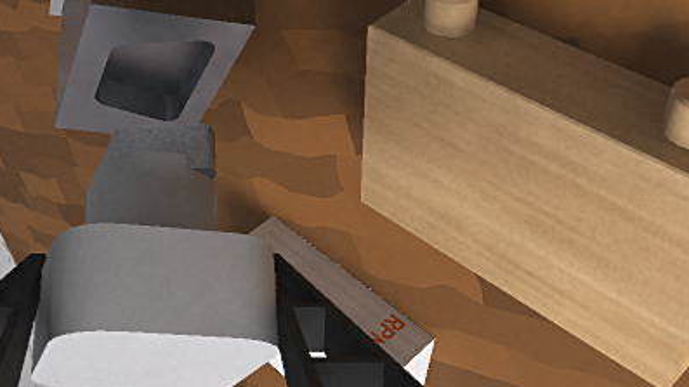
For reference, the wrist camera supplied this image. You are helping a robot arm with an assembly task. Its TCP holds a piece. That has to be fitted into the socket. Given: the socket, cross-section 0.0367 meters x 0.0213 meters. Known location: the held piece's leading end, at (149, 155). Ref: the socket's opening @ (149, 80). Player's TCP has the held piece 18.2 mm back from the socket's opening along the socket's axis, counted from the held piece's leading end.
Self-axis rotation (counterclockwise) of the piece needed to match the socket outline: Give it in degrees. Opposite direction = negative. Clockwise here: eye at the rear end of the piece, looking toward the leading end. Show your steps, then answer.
Across its leading end, its midline runs from (105, 150) to (192, 159)
Matched to the socket, that would run from (105, 150) to (192, 159)
So it's rolled about 0°
Answer: 0

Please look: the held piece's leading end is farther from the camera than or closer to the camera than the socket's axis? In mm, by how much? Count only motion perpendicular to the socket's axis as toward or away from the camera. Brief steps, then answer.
Leading end at (149, 155), socket at (149, 80)
Gap along the axis ≈ 18.2 mm
Pushed straight in, it lands at (150, 80)
Its miss has a component of 0.4 px farther from the camera
Scale that way ≈ 2.26 px/mm
Offset = 0.4 / 2.26 = 0.2 mm
Answer: farther, 0.2 mm
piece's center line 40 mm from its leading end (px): (148, 344)
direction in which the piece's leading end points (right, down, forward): [0.00, -0.88, 0.48]
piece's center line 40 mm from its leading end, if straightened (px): (148, 344)
